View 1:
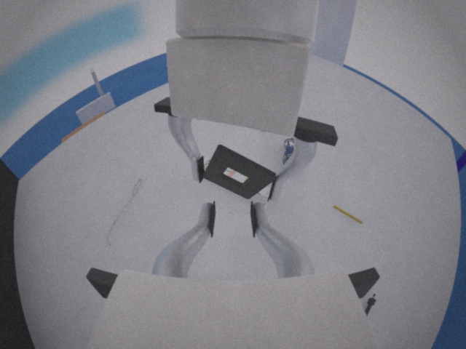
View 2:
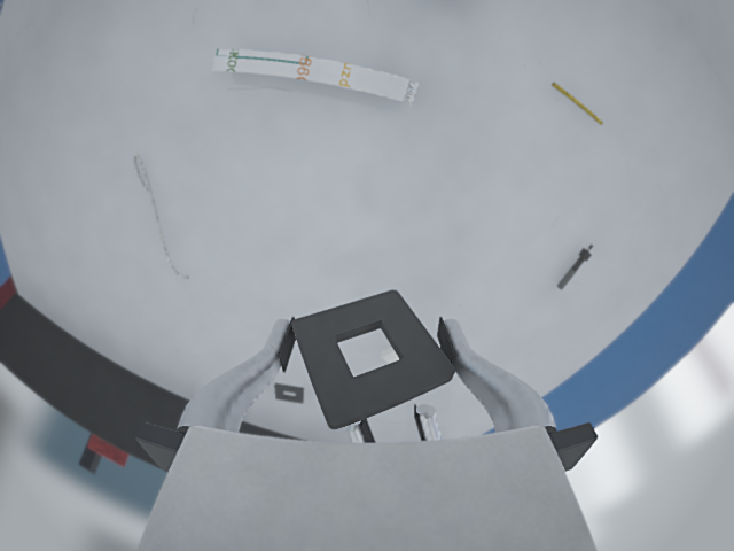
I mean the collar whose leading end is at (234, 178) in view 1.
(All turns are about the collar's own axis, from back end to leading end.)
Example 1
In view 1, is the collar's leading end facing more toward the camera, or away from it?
toward
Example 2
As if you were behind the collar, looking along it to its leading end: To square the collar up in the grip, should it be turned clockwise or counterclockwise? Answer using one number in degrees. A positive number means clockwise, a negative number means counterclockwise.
+24
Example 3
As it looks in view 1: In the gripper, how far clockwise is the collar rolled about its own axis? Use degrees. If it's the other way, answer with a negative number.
+24
